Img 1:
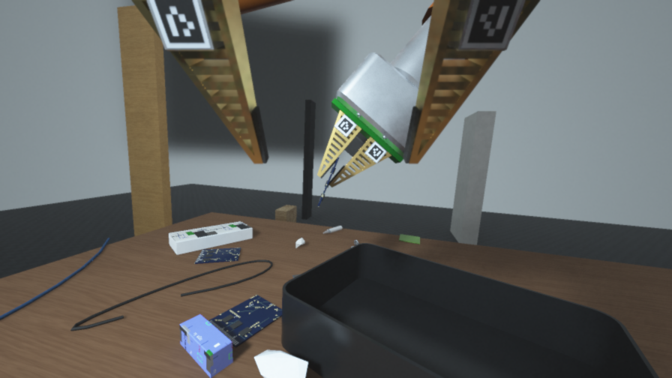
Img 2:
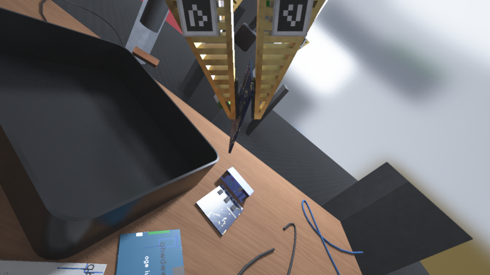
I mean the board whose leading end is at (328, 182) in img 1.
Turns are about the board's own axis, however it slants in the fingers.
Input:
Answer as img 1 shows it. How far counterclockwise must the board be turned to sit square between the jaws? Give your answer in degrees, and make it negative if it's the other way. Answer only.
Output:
-18.3
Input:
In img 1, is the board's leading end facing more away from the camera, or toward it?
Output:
Toward
